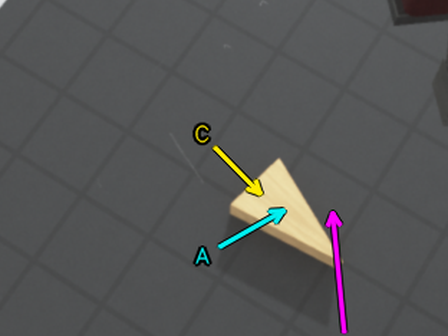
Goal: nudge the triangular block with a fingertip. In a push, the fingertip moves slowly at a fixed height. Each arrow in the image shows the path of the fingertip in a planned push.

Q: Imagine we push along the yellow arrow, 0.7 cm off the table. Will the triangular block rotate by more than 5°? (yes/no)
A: no
